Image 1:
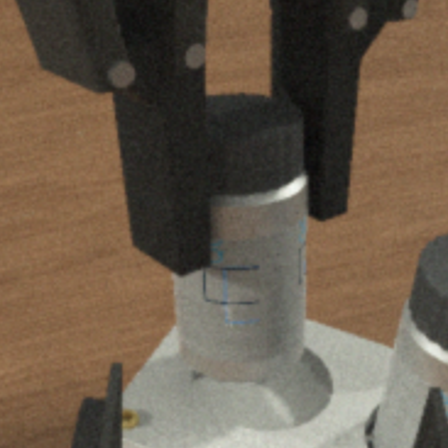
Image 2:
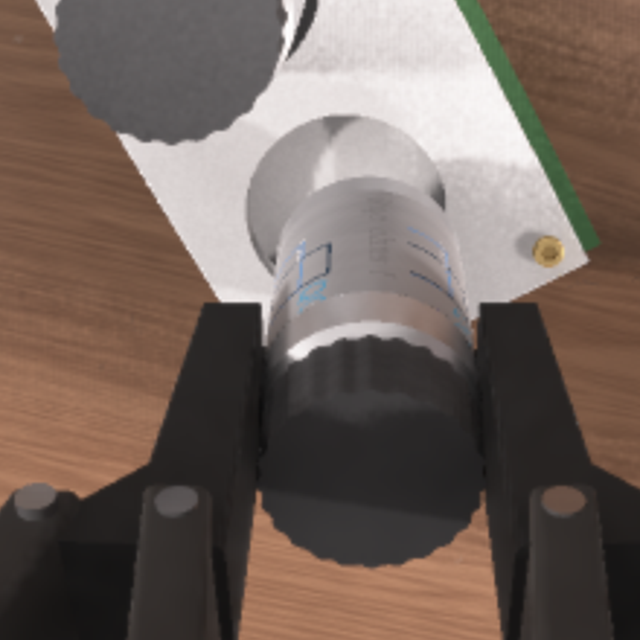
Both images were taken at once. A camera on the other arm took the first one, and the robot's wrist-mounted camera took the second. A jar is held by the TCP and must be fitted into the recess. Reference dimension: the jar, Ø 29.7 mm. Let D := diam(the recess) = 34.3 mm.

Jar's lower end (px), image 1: [241, 350]
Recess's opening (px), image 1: [262, 380]
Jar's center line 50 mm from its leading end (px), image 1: [235, 157]
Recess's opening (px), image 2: [346, 213]
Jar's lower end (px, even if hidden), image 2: [368, 253]
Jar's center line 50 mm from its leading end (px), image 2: [370, 437]
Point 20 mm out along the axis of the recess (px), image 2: [344, 251]
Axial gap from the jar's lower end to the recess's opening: 8.0 mm
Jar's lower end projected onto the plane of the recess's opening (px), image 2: [368, 237]
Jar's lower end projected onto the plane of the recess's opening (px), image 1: [239, 375]
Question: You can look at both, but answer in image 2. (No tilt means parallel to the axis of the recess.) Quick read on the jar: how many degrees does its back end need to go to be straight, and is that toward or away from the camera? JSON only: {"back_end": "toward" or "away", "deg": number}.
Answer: {"back_end": "toward", "deg": 9}
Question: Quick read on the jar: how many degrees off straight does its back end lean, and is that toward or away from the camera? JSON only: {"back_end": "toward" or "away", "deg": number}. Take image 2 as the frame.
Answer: {"back_end": "away", "deg": 9}
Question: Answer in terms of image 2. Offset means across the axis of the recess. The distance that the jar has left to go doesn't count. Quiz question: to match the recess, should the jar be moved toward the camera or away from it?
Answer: Toward it
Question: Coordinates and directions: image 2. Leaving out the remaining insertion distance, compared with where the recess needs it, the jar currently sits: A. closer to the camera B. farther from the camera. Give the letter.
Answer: B
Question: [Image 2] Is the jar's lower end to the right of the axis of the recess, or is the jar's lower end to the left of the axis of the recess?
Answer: Right
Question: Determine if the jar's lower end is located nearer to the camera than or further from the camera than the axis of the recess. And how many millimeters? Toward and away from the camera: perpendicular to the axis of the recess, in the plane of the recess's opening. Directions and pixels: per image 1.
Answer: Further, 0.7 mm
